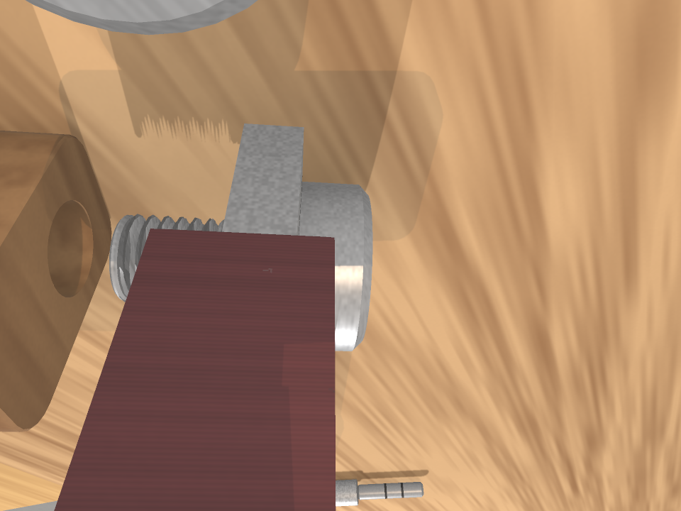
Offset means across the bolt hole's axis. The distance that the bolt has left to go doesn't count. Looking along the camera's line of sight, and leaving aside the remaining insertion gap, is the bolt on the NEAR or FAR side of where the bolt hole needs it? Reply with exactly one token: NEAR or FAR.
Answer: NEAR

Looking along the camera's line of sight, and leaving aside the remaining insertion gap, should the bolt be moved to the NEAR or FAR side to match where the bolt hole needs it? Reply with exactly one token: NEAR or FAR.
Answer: FAR

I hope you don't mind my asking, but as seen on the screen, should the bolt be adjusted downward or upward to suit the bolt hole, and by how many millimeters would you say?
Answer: Upward, 1 mm
